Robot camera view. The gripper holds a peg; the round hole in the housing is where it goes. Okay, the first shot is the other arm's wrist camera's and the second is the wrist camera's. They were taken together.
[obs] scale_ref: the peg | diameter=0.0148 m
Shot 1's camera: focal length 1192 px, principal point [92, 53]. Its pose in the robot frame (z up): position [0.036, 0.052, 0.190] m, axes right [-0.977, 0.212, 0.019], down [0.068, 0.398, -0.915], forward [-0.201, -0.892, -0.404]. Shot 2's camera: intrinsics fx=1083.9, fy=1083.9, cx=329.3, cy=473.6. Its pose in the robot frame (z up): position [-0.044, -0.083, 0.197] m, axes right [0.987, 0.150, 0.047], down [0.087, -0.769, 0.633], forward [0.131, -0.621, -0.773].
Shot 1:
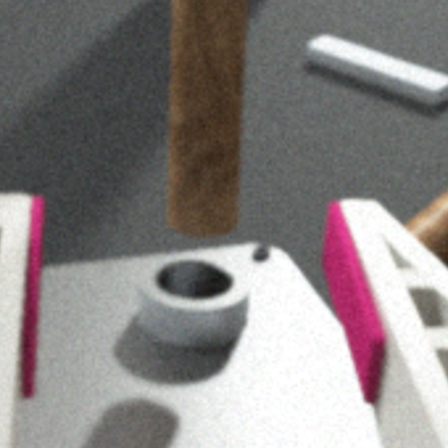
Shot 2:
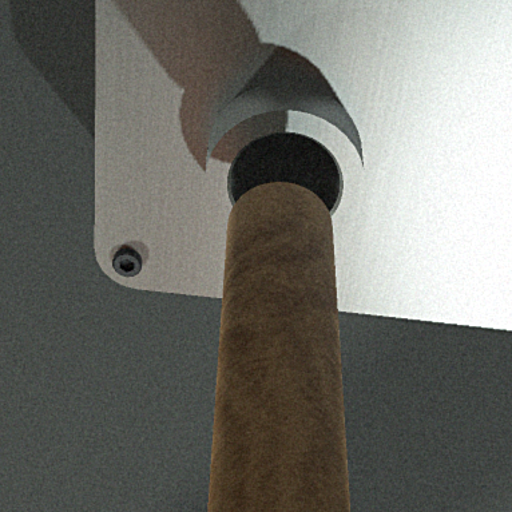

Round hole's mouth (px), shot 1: [194, 279]
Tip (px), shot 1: [202, 221]
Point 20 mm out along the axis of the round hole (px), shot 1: [197, 194]
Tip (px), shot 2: [280, 229]
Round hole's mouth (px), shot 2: [285, 186]
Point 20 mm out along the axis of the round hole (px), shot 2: [285, 260]
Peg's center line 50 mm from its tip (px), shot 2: [279, 480]
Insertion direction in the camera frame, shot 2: [-0.03, -0.70, 0.71]
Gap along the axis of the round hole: 14 mm
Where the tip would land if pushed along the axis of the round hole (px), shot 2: [280, 178]
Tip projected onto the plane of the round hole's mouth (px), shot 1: [200, 281]
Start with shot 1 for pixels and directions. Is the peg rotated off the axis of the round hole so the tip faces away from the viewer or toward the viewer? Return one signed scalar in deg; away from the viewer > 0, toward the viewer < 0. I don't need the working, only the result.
0
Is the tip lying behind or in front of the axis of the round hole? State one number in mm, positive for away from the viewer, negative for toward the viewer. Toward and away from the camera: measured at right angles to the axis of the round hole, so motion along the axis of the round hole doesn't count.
-1
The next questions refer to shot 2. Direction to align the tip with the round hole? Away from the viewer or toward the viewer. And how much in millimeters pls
Away, 1 mm
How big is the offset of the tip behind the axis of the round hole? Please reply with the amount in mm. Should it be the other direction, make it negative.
-1
